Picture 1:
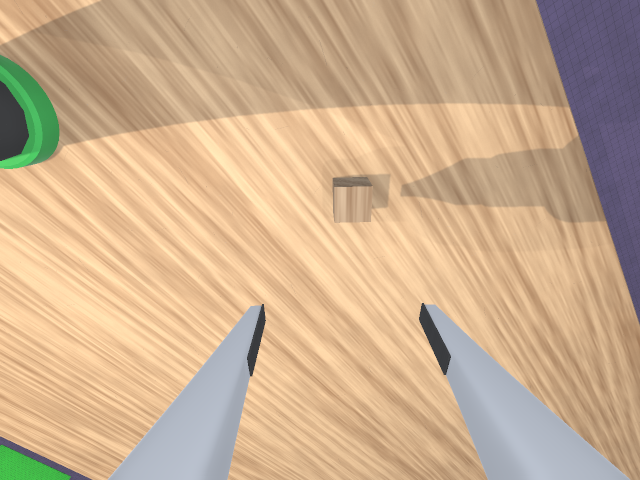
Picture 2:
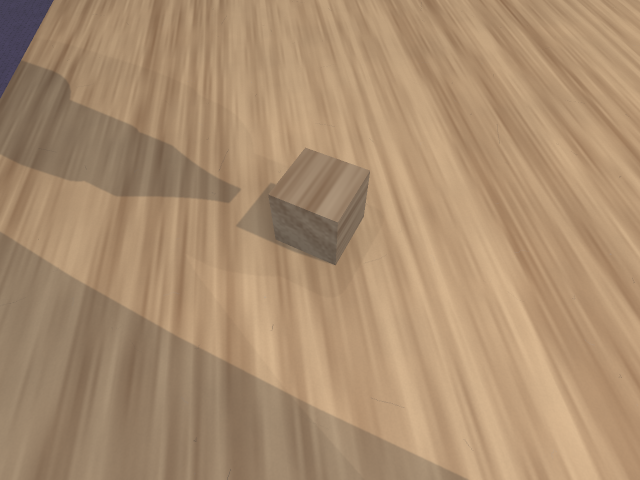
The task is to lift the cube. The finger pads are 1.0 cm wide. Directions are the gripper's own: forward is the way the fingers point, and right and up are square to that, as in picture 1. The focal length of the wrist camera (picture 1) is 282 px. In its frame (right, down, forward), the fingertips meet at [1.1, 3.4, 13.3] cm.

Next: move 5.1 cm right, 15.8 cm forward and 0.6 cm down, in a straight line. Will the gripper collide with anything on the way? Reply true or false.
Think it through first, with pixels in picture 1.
Path of the gripper's tip: [342, 311] to [382, 208]
Height above the table: 16.1 cm to 0.3 cm
After 13.6 cm, a finger hits the cube at [337, 222].
Answer: true
